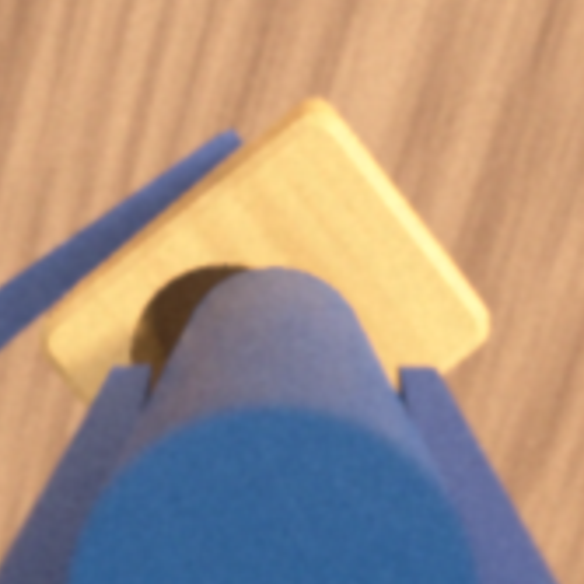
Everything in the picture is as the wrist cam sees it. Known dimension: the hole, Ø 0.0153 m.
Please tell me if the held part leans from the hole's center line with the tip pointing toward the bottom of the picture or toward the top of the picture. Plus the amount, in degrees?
3 degrees down

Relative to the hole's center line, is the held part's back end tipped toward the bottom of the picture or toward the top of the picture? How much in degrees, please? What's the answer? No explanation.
3 degrees up

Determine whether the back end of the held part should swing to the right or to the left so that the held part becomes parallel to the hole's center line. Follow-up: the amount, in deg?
1 degree left

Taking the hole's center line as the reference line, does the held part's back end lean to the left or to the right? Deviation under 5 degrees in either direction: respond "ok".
ok

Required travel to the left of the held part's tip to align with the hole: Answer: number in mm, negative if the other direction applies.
4

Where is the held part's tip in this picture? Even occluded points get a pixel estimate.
(275, 358)

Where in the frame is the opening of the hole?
(224, 356)

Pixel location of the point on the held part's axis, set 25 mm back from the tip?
(275, 401)

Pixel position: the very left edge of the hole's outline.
(129, 357)

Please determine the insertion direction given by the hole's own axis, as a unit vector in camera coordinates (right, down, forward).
[-0.04, -0.19, 0.98]

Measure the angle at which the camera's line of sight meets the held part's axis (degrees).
6

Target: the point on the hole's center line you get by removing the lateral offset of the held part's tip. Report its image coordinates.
(223, 360)

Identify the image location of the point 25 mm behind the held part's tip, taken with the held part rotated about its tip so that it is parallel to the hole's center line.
(271, 424)

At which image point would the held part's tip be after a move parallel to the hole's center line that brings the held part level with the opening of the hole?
(275, 354)

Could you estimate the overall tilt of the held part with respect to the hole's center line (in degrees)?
4
